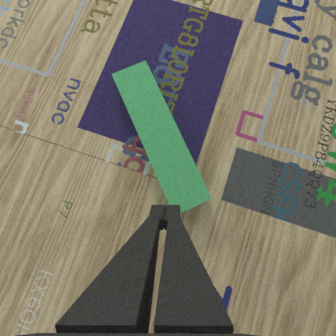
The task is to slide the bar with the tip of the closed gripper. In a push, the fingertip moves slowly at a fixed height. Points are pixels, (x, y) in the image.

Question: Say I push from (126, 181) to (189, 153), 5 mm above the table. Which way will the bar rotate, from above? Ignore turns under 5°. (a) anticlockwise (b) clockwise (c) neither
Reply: a

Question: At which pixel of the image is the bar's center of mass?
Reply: (159, 136)

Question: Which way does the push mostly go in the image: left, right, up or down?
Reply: right
